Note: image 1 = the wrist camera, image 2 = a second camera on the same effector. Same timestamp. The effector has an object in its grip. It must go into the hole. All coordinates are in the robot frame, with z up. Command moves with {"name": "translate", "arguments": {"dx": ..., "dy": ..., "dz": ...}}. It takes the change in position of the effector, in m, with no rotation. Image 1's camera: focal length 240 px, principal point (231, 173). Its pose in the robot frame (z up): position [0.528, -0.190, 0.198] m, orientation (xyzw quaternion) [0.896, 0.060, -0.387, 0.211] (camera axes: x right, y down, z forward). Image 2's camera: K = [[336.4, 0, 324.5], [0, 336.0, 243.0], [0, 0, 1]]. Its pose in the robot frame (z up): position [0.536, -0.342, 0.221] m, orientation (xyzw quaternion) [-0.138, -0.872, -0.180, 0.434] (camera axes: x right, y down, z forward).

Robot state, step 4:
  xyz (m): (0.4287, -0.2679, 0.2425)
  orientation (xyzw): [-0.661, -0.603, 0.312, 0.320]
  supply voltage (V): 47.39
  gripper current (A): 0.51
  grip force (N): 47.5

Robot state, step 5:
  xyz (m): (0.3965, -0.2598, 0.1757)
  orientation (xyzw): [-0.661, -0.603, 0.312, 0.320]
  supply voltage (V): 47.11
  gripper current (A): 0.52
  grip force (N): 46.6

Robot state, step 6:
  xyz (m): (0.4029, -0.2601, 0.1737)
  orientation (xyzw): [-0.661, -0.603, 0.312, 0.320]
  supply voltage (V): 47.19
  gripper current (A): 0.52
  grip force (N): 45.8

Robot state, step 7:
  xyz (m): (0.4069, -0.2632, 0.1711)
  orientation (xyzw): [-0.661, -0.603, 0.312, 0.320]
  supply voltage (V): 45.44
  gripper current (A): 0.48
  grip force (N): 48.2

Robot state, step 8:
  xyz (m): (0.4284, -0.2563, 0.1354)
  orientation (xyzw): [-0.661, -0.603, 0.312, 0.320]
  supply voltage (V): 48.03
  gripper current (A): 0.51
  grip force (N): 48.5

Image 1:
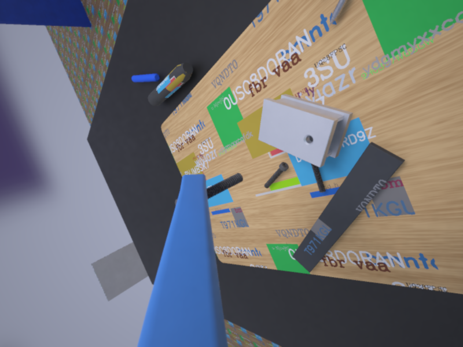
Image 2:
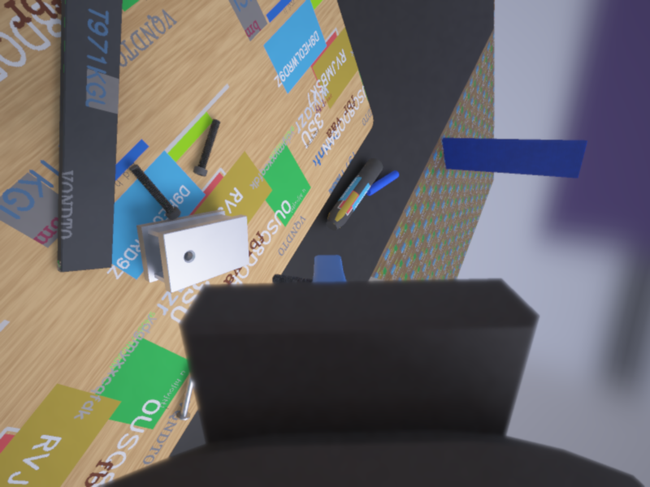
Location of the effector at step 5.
(0.3965, -0.2598, 0.1757)
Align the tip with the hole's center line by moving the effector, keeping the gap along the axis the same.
{"name": "translate", "arguments": {"dx": 0.0018, "dy": 0.0042, "dz": 0.0000}}
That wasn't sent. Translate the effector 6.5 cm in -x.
{"name": "translate", "arguments": {"dx": -0.0650, "dy": 0.0000, "dz": 0.0000}}
